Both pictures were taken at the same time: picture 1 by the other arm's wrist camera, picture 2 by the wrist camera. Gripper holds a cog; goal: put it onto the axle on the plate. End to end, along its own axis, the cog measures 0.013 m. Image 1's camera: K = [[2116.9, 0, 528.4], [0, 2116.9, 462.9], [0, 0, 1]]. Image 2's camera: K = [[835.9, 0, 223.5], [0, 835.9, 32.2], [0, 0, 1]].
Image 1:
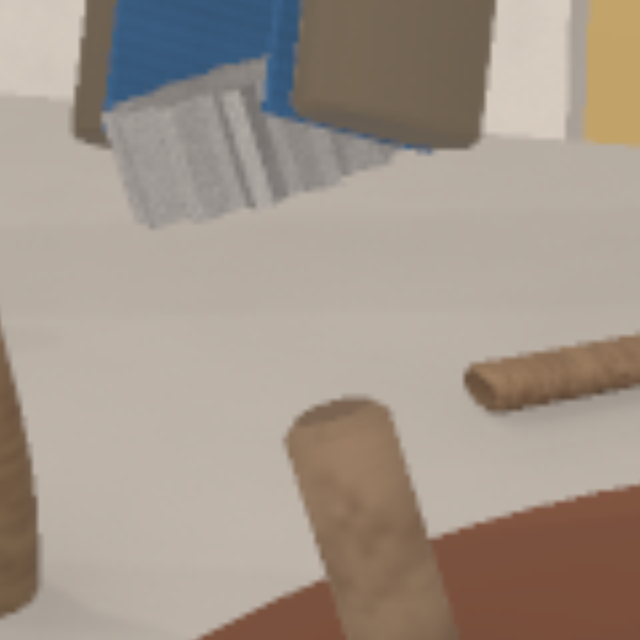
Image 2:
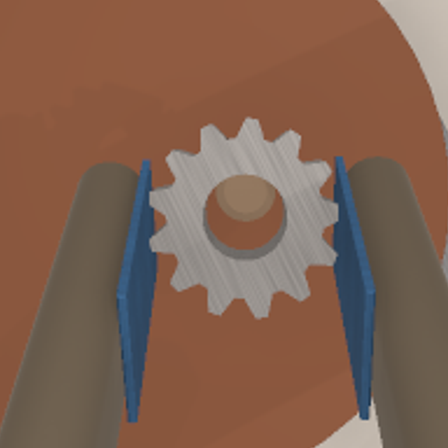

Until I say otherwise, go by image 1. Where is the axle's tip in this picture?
[332, 410]

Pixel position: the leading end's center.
[275, 181]

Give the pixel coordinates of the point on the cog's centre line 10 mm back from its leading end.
[249, 97]

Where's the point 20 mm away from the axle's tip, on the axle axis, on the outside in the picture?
[282, 250]

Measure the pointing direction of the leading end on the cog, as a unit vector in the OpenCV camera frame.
[0.26, 0.92, 0.30]

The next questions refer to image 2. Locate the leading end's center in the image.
[244, 210]

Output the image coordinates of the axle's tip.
[245, 191]

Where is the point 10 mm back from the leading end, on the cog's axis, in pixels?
[244, 215]

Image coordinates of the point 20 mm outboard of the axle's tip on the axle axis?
[246, 198]

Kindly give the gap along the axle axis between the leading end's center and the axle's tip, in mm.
27.8

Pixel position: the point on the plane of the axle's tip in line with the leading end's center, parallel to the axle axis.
[244, 199]

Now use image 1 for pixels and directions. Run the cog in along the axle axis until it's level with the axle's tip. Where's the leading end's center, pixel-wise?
[344, 405]

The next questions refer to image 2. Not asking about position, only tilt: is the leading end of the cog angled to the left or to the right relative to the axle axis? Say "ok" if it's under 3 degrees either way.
ok

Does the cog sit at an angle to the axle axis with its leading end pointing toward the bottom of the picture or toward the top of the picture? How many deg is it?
0 degrees

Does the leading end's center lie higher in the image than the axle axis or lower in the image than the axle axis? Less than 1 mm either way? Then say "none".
lower

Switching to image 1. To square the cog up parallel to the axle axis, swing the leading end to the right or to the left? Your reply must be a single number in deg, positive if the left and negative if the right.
0

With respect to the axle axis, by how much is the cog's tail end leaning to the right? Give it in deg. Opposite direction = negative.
0
